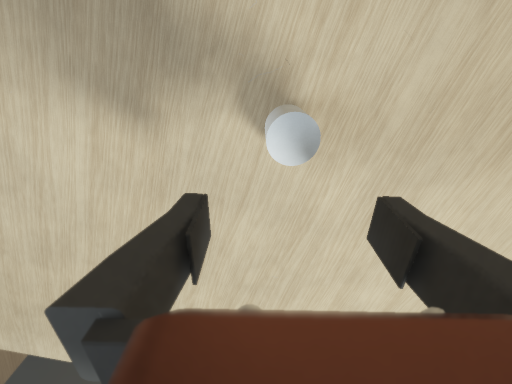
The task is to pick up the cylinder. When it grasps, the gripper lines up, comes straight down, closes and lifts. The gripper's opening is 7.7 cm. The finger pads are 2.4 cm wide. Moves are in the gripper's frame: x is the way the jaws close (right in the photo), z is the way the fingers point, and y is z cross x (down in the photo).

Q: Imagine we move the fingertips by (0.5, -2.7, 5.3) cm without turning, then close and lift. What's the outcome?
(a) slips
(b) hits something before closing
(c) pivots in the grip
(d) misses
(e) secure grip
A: e

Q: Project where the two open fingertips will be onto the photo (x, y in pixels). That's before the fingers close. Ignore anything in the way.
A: (230, 134) and (353, 135)
